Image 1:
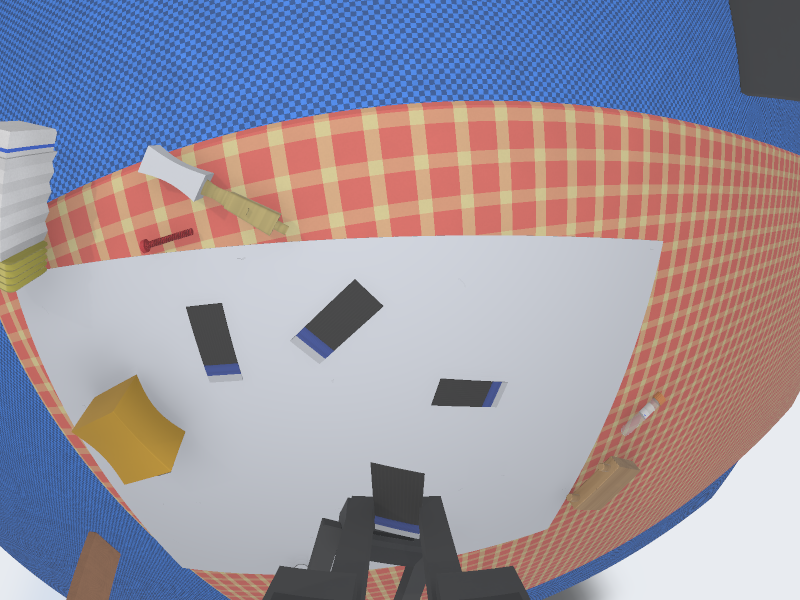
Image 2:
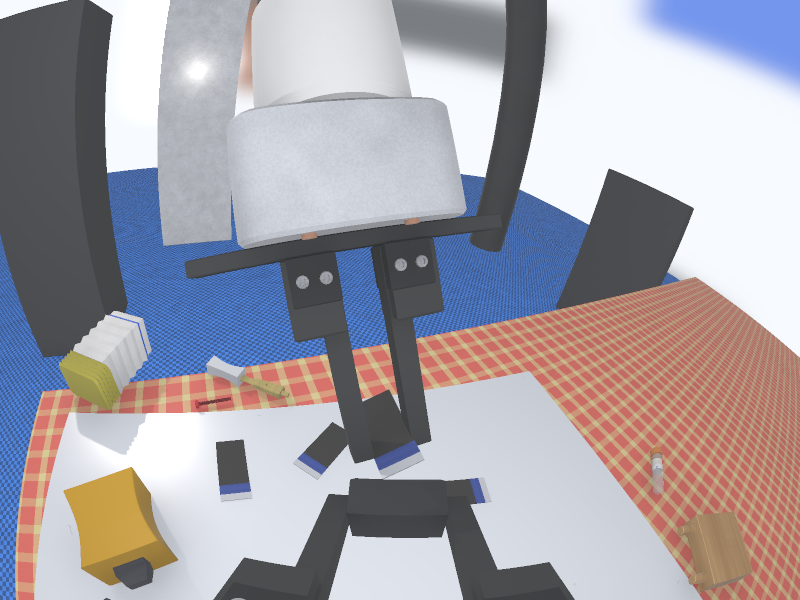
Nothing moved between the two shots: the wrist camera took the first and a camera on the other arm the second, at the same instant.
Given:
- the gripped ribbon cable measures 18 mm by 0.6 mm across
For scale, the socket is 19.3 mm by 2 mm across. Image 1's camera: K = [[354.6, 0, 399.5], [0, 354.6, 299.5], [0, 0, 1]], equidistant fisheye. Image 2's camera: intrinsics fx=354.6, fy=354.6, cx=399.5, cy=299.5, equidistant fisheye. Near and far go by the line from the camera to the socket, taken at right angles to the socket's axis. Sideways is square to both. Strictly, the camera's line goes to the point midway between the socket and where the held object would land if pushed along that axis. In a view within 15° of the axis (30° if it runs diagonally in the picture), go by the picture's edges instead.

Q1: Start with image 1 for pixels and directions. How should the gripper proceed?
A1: Tilt the gripped ribbon cable's rear end 18° to the right and 12° further from the camera, pivoting on its tip. Twist it 18° anticlockwise, as seen from its rear end. Move the gripped ribbon cable 1 mm to the left and 2 mm further from the camera. Then push it straight in.
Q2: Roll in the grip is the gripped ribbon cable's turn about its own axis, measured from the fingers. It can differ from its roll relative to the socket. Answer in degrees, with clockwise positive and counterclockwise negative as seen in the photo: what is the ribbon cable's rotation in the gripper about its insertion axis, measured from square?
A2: +16°
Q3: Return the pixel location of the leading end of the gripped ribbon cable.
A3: [397, 533]
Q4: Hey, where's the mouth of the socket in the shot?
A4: [392, 535]
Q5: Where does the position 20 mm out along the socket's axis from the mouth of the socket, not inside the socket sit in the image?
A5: [410, 509]
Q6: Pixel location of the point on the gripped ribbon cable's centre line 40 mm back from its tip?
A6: [397, 470]
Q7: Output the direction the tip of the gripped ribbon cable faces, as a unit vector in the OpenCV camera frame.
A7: [-0.01, 0.94, 0.35]
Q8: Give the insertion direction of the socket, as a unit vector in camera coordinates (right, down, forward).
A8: [-0.36, 0.88, 0.31]
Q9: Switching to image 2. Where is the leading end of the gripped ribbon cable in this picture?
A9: [403, 469]
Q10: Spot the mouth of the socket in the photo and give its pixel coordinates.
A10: [403, 484]
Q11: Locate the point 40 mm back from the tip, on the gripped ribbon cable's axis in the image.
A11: [372, 399]
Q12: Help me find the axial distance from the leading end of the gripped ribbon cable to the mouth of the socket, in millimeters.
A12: 5 mm
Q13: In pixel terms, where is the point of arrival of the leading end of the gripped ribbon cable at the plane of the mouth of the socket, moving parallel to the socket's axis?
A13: [403, 481]
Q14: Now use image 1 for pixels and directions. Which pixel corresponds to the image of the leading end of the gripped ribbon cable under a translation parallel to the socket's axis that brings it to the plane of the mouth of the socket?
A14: [392, 540]
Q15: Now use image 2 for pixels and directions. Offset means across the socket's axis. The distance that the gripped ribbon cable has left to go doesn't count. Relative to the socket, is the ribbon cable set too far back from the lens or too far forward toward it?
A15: Too far forward toward the lens, 2 mm.
